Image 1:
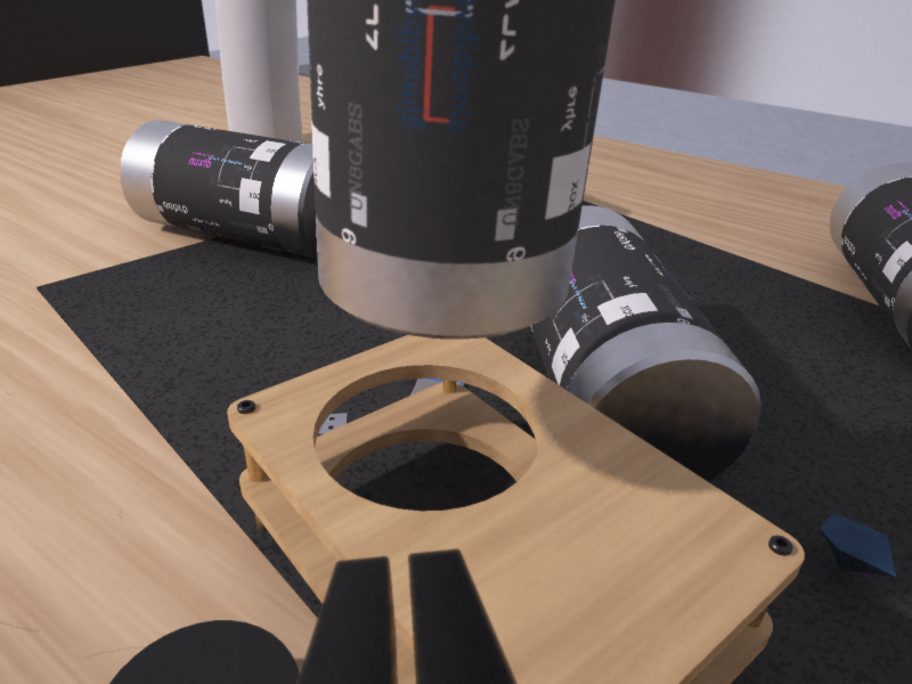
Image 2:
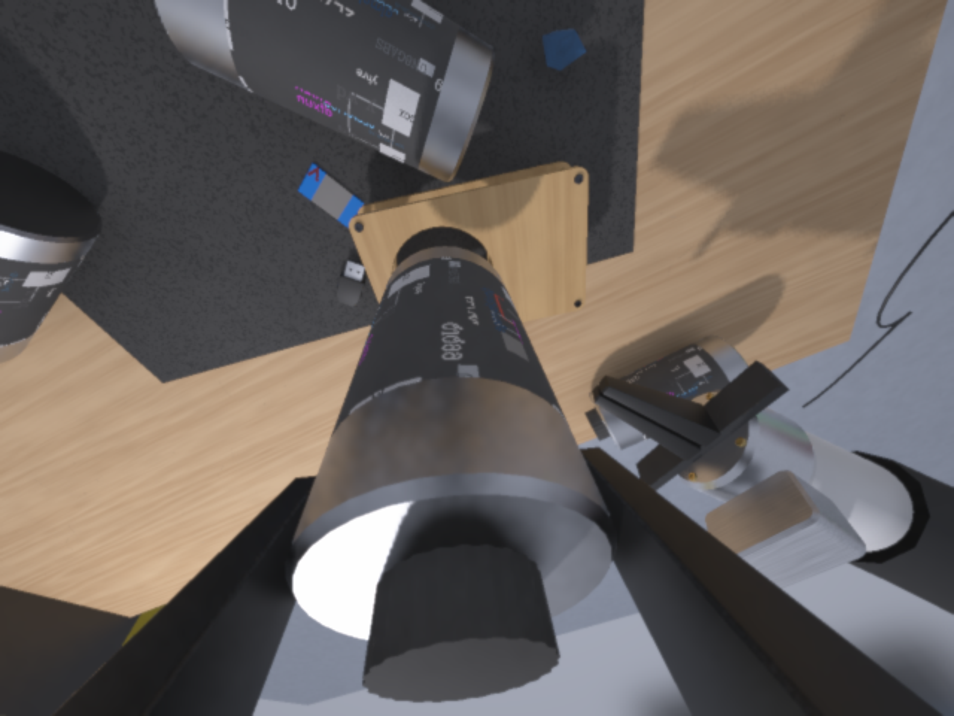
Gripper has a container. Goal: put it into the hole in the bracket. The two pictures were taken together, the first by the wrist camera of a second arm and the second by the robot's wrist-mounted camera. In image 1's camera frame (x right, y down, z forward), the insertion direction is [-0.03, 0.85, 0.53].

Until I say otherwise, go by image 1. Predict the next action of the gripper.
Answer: Shift the container 3.6 mm left and 1.5 mm to the near side. Then guide it straight in.
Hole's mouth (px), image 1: (427, 427)
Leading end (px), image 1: (443, 281)
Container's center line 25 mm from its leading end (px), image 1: (449, 183)
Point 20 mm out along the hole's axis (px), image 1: (427, 369)
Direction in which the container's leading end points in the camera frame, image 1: [-0.06, 0.86, 0.50]
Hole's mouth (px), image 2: (444, 279)
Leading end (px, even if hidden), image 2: (446, 308)
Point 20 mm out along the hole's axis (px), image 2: (445, 293)
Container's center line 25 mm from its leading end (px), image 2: (448, 332)
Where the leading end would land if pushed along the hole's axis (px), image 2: (444, 273)
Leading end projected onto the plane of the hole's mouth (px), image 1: (439, 424)
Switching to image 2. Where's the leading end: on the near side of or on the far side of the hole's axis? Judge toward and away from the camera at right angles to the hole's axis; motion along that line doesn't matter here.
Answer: Near side
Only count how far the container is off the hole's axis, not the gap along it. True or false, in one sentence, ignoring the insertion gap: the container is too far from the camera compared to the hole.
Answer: False, it is not too far from the camera.
